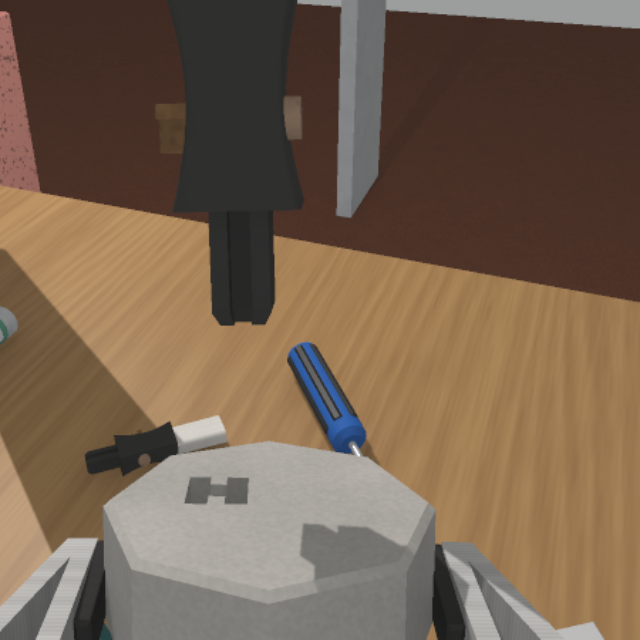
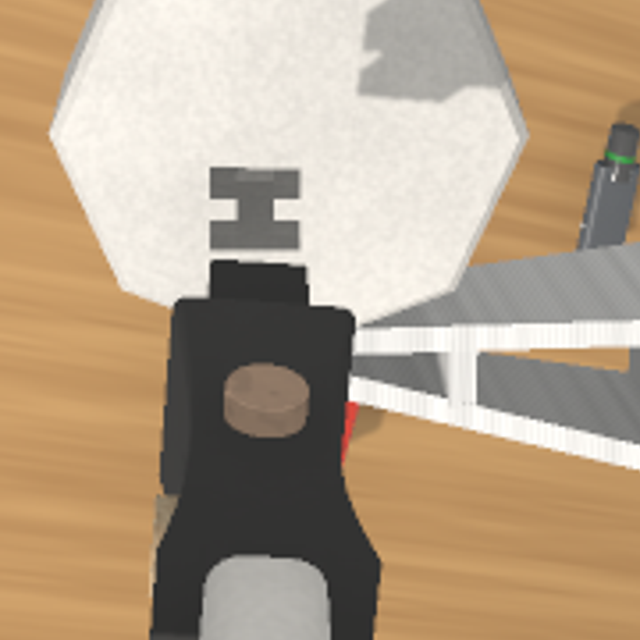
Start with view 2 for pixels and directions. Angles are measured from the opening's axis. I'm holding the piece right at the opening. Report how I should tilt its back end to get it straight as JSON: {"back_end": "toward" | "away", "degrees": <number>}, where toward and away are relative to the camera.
{"back_end": "toward", "degrees": 2}
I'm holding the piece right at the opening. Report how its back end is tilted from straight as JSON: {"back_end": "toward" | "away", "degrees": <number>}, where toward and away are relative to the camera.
{"back_end": "away", "degrees": 2}
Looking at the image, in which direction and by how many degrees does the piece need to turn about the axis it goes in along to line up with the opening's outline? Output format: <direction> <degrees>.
counterclockwise 5
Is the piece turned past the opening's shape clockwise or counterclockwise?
clockwise
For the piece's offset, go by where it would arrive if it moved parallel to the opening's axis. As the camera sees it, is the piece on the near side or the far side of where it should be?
the near side
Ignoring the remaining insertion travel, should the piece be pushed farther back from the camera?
Yes.
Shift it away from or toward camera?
Away
